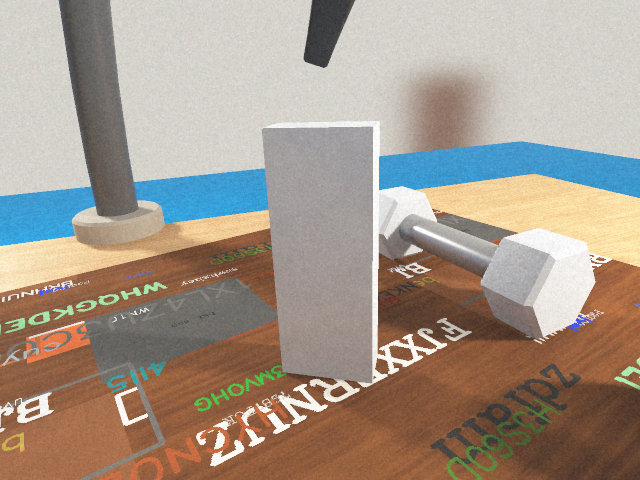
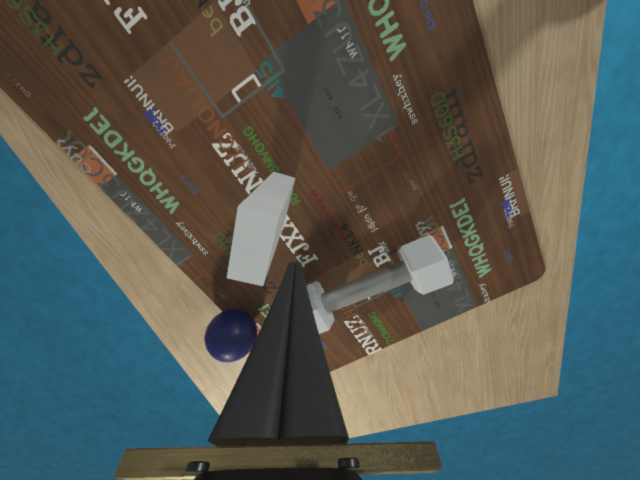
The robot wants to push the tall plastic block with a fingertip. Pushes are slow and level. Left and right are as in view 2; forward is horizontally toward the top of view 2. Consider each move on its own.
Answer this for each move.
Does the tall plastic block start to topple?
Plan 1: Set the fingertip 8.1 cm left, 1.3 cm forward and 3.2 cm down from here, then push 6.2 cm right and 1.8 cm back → Yes.
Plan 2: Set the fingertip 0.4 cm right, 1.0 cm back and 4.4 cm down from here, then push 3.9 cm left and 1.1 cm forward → Yes.
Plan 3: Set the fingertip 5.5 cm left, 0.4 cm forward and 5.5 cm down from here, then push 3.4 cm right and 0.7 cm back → Yes.
